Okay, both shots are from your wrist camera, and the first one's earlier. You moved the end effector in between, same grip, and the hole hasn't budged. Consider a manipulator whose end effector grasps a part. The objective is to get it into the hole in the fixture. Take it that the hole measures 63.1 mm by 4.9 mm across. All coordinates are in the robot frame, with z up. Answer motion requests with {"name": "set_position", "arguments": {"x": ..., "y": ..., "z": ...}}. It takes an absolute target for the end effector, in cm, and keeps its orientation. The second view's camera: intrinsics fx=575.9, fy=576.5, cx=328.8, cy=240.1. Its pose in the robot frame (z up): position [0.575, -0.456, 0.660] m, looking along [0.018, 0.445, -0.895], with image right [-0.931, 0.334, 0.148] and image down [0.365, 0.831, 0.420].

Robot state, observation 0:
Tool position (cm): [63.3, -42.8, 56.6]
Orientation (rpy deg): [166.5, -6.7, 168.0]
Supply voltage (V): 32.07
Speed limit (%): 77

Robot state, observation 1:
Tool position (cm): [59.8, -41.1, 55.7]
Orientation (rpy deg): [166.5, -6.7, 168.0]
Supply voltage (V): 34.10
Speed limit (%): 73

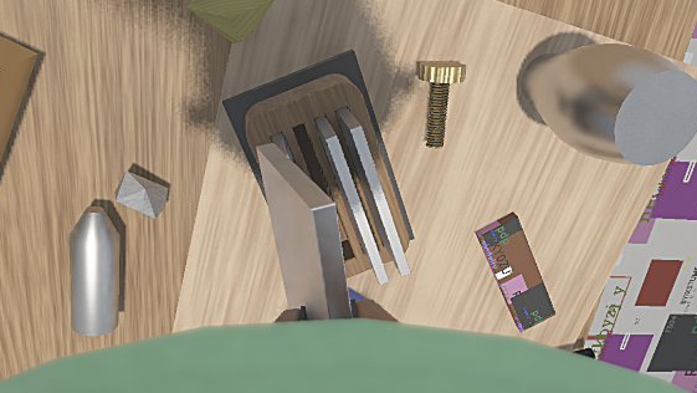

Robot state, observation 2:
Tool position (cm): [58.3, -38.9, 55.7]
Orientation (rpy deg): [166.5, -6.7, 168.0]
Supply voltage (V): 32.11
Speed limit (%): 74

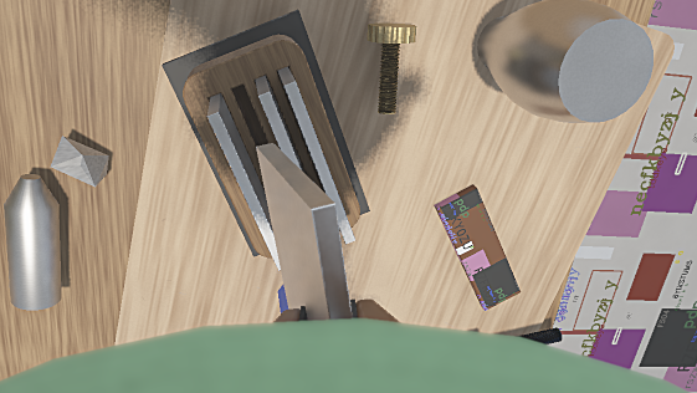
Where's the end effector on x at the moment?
58.3 cm
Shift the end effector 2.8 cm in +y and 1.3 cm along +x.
{"name": "set_position", "arguments": {"x": 59.6, "y": -36.1, "z": 55.7}}
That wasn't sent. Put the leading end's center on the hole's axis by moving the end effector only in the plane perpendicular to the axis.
{"name": "set_position", "arguments": {"x": 58.3, "y": -38.7, "z": 55.7}}
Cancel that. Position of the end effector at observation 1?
[59.8, -41.1, 55.7]
